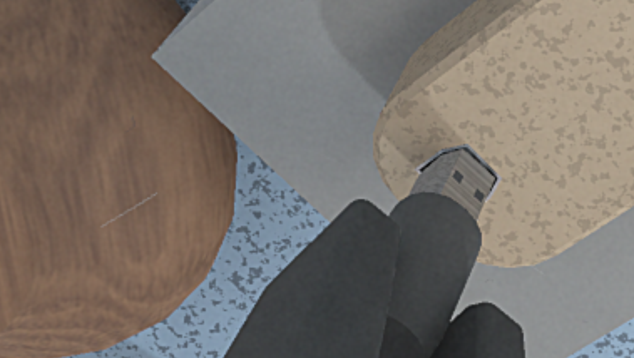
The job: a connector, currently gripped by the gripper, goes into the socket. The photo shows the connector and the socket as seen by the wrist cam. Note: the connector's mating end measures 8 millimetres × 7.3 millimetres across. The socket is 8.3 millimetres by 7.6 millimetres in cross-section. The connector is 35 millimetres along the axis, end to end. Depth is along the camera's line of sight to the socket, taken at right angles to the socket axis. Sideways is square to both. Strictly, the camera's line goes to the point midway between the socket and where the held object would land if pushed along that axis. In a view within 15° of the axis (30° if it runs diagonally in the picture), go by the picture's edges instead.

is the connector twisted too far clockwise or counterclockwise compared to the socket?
counterclockwise
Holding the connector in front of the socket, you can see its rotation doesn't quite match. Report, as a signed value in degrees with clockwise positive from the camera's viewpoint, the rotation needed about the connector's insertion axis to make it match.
+5 degrees
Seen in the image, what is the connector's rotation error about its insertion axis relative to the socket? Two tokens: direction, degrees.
anticlockwise 5
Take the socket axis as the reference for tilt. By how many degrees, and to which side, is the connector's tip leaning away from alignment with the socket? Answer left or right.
2 degrees, right
